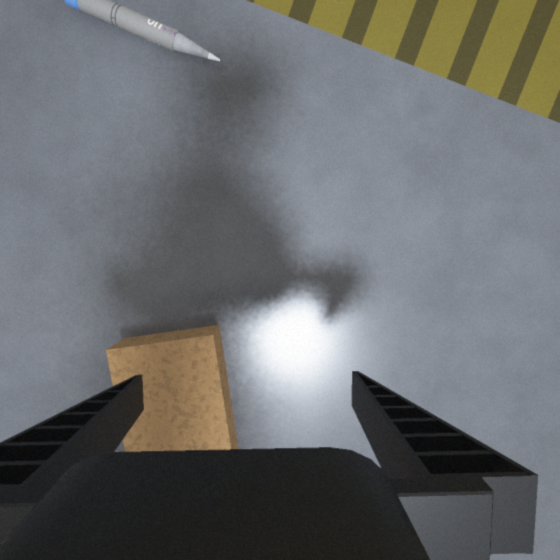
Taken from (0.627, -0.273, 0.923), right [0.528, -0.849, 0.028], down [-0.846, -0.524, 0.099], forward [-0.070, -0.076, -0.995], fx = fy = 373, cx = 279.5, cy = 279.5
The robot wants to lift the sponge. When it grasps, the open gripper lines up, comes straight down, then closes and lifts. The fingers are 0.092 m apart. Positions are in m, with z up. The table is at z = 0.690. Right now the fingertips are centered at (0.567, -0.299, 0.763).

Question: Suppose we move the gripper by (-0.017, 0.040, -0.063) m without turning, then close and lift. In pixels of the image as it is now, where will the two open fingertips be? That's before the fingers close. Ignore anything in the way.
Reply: (105, 340) and (258, 337)

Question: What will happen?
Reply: It's held firmly, and lifts cleanly.

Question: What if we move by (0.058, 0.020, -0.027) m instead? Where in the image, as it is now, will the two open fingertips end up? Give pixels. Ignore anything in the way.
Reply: (186, 253) and (370, 252)

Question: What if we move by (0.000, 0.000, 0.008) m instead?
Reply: (135, 401) and (355, 397)

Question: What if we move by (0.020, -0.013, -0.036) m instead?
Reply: (206, 347) and (377, 344)

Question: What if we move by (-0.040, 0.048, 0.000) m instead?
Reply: (1, 413) and (212, 409)
